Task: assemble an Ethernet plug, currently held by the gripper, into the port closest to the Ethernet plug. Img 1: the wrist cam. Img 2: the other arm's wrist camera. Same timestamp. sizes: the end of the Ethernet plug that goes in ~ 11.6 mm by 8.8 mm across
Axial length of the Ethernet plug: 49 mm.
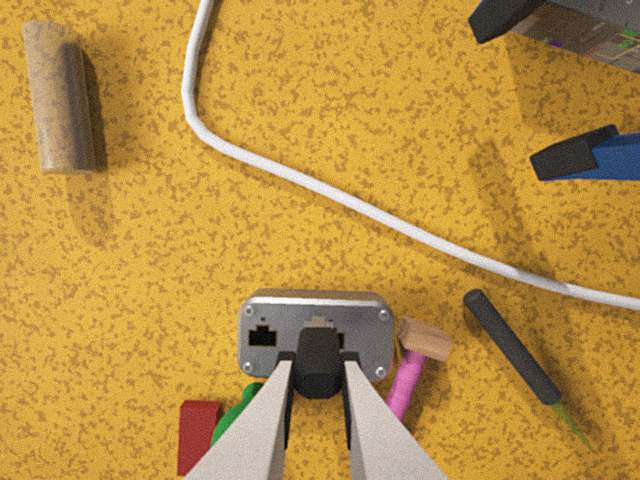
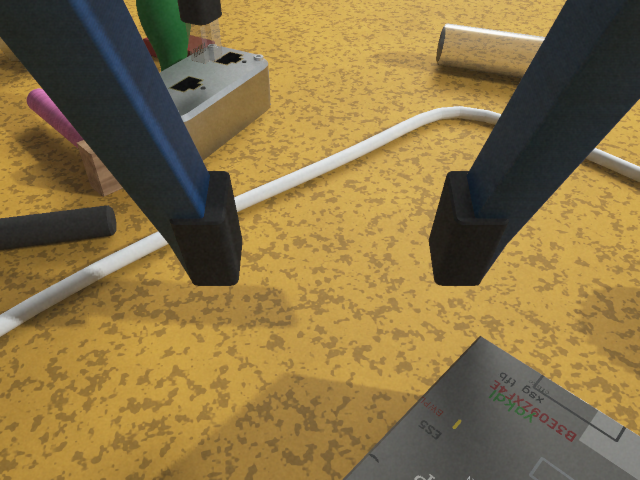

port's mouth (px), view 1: (330, 340)
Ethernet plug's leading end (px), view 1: (318, 329)
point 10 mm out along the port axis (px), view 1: (330, 349)
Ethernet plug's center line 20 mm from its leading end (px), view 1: (318, 347)
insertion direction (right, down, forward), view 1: [0.00, -0.08, 1.00]
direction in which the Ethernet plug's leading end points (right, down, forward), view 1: [0.00, -0.09, 1.00]
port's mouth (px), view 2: (186, 84)
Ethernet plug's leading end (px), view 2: (207, 57)
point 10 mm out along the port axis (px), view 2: (182, 60)
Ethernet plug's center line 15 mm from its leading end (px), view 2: (201, 18)
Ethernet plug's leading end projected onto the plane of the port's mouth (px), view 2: (210, 83)
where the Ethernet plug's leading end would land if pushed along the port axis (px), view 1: (318, 321)

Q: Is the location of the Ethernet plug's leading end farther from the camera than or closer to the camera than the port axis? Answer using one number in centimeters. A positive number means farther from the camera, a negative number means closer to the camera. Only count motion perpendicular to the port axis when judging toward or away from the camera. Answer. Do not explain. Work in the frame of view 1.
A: -0.9

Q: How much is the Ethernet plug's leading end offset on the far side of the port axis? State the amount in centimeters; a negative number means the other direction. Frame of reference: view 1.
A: -0.9

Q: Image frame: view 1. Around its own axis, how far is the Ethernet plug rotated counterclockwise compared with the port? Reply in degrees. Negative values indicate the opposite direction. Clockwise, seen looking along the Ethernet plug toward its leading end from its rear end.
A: +1

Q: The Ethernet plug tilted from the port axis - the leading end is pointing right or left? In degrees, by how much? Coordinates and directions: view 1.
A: 0 degrees

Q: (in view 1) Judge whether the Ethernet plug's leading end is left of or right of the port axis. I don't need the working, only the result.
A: left
